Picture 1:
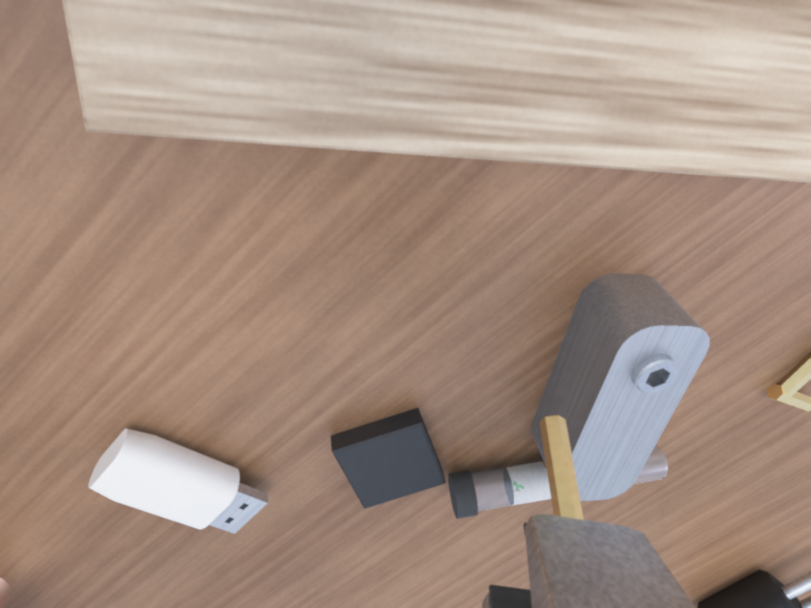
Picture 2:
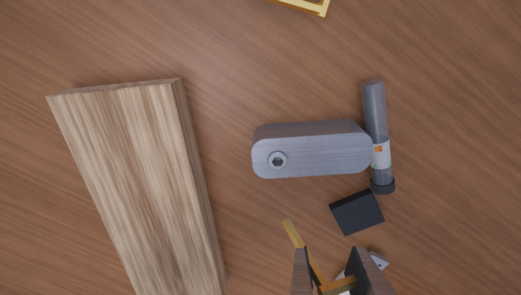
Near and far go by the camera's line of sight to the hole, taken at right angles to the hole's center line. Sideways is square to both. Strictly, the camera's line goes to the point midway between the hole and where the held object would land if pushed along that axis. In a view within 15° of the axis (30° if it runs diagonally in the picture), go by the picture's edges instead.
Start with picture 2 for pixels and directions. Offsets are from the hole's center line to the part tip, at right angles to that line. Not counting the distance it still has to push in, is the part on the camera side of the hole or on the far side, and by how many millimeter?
On the far side, 25.6 mm.
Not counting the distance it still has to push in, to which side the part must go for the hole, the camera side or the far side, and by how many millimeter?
To the camera side, 25.6 mm.
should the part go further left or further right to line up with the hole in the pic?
further left
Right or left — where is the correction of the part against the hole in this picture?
Left
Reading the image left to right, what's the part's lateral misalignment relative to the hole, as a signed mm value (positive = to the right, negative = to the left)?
+0.9 mm
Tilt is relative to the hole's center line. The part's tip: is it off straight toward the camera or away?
Toward, by 7.2°.
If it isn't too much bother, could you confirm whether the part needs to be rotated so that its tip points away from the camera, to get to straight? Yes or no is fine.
Yes
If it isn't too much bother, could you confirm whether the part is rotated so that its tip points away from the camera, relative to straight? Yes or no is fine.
No
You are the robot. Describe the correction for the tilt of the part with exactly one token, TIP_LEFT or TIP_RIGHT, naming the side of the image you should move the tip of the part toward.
TIP_RIGHT
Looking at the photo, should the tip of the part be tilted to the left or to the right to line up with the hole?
To the right.
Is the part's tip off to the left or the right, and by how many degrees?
The left, 18.5°
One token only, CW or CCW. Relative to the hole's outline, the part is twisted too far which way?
CW
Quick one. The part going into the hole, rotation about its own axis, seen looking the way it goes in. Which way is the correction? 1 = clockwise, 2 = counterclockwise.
2
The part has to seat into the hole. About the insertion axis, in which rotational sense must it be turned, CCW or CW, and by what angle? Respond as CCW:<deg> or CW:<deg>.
CCW:4.7
